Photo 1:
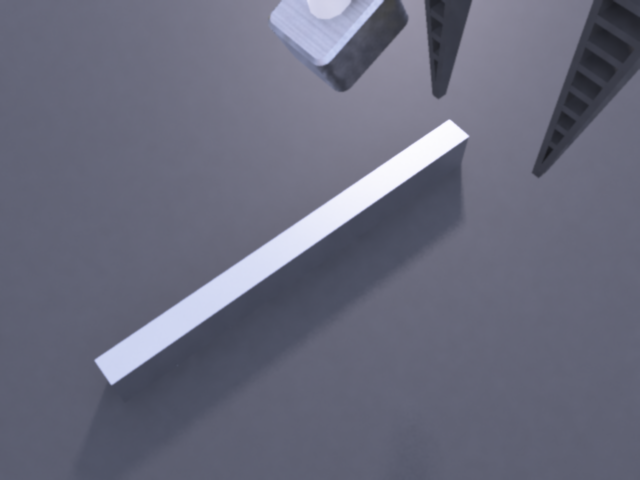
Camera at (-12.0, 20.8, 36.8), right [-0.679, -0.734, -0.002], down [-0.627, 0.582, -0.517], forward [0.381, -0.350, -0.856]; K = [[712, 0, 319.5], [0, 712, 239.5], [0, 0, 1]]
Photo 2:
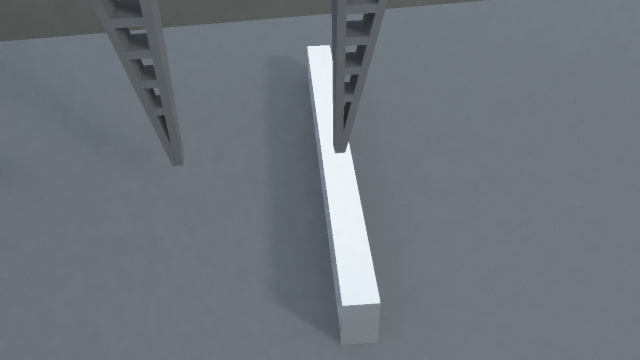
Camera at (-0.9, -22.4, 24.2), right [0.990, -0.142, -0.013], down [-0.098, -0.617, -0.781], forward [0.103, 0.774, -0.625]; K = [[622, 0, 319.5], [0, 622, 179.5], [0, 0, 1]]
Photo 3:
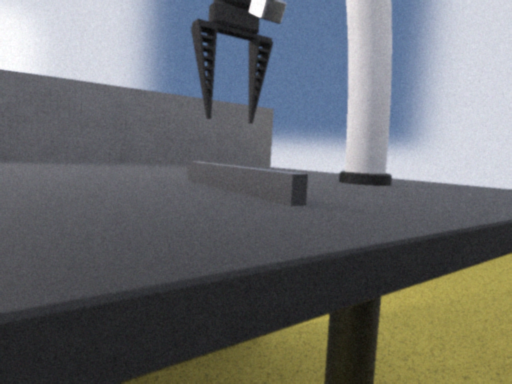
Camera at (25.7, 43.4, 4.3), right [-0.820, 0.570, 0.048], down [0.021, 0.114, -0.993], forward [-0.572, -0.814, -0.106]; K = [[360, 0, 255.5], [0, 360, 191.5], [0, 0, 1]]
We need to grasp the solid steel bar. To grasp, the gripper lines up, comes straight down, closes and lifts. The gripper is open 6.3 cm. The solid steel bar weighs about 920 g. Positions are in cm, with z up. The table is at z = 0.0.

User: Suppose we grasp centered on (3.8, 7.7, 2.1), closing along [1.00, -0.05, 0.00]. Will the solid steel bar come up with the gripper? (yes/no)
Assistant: yes
